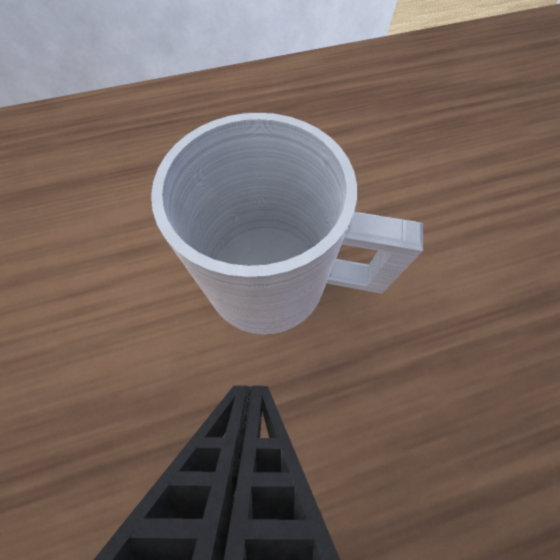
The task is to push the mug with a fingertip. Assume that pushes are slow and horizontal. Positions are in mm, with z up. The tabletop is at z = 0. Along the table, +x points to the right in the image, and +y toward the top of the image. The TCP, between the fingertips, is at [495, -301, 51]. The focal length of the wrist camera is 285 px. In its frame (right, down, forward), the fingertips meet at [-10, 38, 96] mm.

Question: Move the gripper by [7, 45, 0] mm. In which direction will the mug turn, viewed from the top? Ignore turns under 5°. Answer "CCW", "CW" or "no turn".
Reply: no turn

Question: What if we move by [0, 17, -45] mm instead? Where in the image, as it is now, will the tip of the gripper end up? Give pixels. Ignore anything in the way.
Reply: [260, 357]

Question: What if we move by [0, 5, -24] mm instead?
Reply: [256, 379]

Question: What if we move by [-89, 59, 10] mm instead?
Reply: [21, 227]

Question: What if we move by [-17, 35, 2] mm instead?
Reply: [208, 292]

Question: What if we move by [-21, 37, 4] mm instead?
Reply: [196, 286]

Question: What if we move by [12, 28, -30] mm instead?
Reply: [284, 329]

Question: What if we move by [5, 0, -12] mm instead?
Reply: [266, 392]
